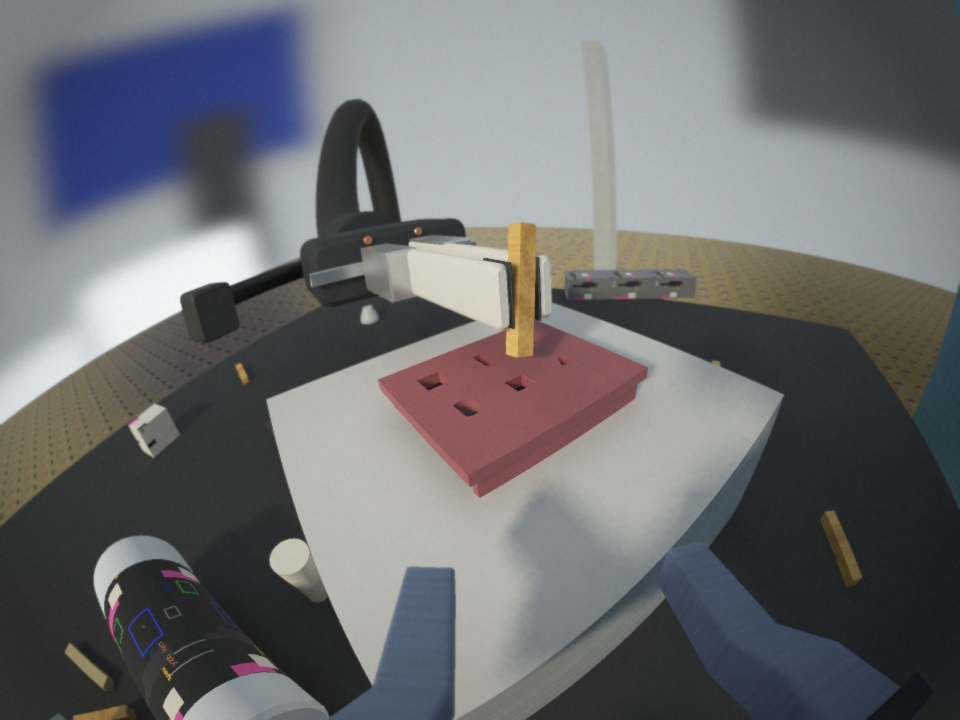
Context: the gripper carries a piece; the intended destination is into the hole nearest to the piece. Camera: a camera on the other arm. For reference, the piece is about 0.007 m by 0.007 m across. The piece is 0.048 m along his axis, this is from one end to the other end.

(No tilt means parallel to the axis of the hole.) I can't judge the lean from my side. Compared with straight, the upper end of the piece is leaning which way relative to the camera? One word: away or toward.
away
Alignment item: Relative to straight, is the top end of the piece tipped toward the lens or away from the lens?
The top end is tipped 17° away from the lens.
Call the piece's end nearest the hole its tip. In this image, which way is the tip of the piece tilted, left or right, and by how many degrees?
Left, 5 degrees
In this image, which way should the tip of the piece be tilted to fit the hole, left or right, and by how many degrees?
Right, 5 degrees
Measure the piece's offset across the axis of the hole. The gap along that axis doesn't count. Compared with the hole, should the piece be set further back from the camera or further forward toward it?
Further forward
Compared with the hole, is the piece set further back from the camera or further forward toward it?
Further back
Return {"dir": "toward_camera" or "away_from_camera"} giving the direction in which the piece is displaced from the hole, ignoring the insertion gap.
{"dir": "away_from_camera"}
